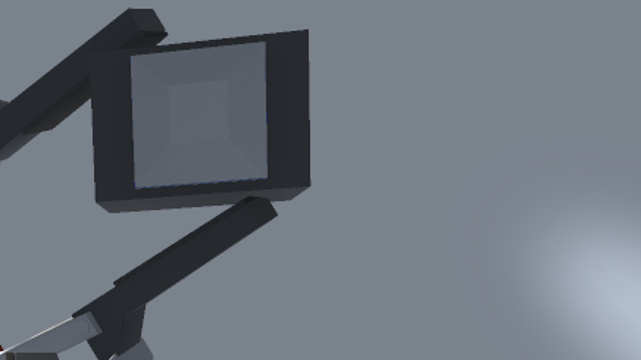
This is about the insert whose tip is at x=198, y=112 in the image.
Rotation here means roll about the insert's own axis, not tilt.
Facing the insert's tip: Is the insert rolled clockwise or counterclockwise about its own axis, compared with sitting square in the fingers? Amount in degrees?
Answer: Clockwise, 29 deg
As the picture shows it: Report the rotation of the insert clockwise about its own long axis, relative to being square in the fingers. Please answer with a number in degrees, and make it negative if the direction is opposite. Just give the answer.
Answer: +29
